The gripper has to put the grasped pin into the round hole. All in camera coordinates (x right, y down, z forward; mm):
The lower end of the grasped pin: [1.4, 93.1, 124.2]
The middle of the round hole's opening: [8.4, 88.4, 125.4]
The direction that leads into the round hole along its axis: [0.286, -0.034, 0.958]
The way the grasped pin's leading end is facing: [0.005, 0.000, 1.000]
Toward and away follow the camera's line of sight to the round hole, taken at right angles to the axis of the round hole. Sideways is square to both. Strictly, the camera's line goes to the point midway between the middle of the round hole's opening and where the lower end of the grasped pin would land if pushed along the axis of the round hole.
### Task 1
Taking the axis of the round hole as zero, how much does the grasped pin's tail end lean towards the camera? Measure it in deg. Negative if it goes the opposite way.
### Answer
7
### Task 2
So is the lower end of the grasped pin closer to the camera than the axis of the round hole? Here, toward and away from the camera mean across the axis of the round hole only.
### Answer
No
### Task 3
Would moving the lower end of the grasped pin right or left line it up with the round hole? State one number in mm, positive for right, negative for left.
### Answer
5
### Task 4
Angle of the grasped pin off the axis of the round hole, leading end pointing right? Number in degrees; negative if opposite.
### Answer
-15
